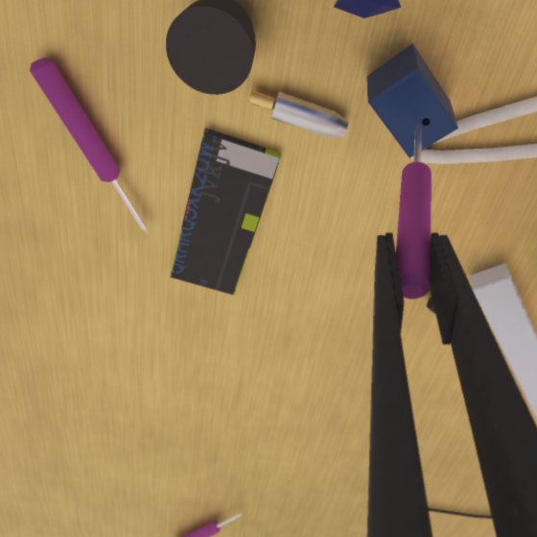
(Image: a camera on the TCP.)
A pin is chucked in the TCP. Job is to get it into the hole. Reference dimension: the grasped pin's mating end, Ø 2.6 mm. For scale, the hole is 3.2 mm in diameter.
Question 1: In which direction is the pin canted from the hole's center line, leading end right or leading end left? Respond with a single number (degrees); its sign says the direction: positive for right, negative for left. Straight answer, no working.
6
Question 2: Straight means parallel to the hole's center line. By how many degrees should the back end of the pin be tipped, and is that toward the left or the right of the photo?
6°, toward the right.
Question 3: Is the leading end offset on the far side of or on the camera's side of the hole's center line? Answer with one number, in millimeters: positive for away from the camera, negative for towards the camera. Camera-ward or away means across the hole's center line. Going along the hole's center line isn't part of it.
-1.4
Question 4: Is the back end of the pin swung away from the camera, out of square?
Yes
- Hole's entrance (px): (426, 121)
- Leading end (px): (418, 122)
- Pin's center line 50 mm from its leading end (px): (415, 202)
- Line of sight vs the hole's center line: 26 degrees
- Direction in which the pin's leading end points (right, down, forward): [0.14, -0.69, 0.71]
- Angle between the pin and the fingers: 10 degrees
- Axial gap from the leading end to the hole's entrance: 1.9 mm
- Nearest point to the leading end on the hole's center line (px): (426, 124)
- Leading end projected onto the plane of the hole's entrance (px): (418, 120)
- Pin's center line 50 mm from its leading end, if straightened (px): (431, 192)
